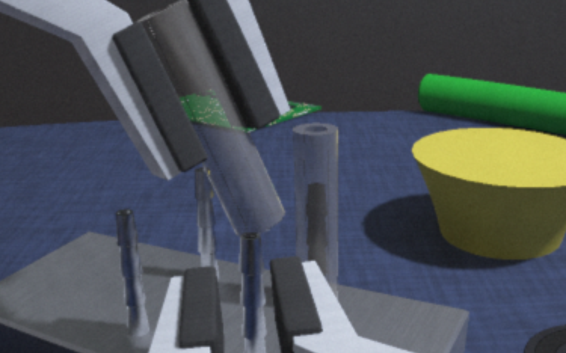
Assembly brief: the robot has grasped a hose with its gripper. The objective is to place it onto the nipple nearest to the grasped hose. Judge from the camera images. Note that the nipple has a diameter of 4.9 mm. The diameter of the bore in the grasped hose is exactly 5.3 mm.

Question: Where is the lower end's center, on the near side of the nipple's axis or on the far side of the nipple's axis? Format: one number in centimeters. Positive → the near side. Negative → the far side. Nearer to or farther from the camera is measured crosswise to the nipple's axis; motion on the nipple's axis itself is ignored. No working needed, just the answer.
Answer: 0.21
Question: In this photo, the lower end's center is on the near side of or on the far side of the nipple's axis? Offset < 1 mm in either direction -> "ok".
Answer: near side
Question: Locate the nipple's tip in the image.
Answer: (250, 235)
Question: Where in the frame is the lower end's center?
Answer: (260, 222)
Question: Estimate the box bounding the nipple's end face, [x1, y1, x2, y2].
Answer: [240, 231, 260, 240]
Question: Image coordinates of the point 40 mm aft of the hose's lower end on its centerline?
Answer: (166, 25)
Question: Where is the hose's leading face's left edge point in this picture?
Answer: (235, 232)
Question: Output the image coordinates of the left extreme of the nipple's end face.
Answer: (240, 236)
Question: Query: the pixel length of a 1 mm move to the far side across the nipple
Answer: 2.1
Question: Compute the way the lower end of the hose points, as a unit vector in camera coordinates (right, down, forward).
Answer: [0.42, 0.84, 0.33]
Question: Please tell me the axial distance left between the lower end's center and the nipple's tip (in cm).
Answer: 0.35 cm
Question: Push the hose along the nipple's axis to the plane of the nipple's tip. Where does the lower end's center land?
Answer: (261, 240)
